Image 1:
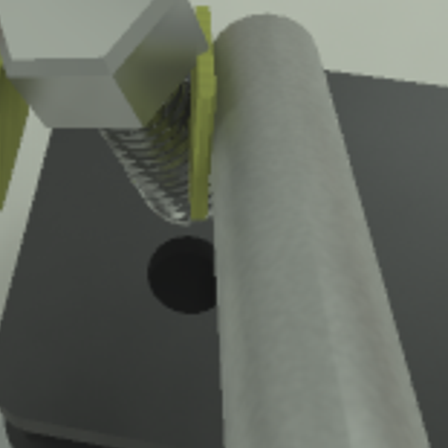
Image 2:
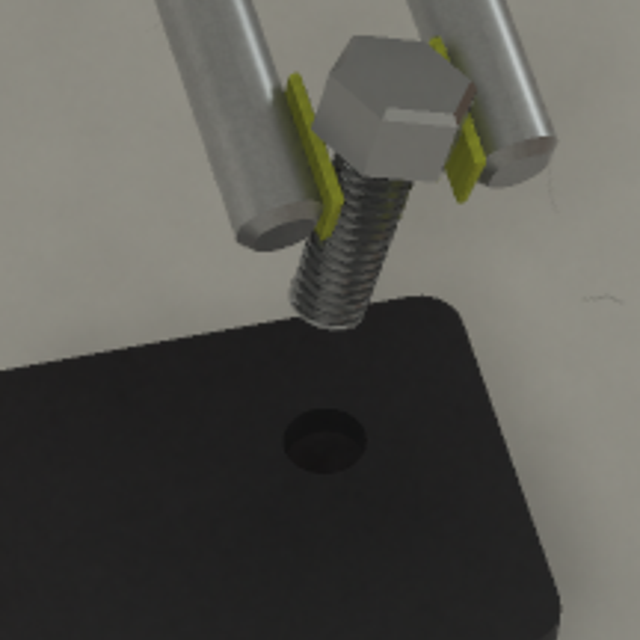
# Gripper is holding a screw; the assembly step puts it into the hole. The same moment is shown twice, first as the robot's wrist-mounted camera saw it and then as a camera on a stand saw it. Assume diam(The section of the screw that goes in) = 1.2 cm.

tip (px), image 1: (190, 185)
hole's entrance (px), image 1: (189, 274)
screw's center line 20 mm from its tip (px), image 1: (143, 105)
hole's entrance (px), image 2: (324, 440)
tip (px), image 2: (325, 305)
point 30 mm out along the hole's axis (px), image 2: (321, 313)
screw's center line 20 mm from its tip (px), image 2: (362, 199)
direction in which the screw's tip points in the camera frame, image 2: [-0.28, 0.71, 0.65]
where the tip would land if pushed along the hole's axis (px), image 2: (329, 431)
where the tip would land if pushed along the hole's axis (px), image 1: (180, 282)

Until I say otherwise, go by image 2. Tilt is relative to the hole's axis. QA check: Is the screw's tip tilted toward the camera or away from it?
The tip is tilted 9° toward the camera.

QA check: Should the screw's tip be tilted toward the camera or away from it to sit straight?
The tip should be tilted 9° away from the camera.

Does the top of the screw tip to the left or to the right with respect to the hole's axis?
right

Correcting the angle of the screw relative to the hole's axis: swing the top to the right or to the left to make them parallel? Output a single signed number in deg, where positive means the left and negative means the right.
16

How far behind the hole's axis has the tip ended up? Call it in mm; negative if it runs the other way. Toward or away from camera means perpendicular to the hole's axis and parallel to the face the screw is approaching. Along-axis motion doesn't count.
1.8
